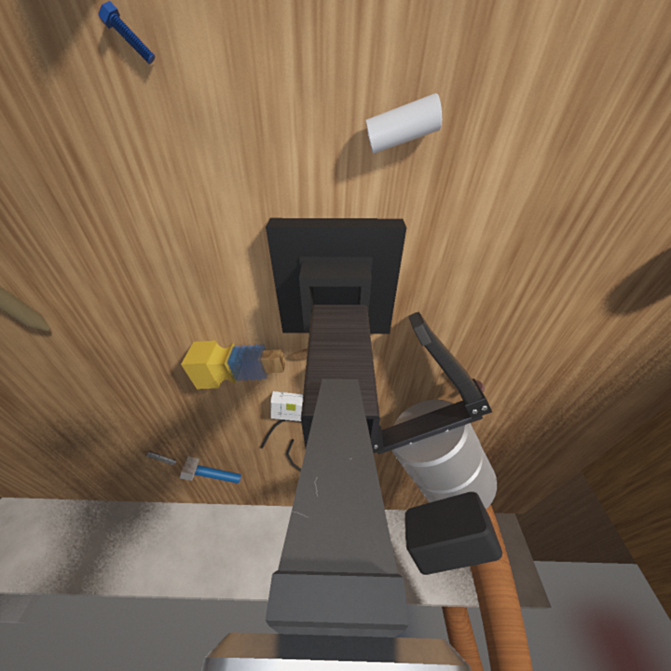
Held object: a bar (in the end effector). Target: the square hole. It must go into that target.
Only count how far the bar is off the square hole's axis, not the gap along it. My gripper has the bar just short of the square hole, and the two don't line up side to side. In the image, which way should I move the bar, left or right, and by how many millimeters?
Left, 2.6 mm
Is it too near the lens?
Yes
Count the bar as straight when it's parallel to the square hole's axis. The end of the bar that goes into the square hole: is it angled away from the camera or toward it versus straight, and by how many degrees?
Toward the camera, 2°
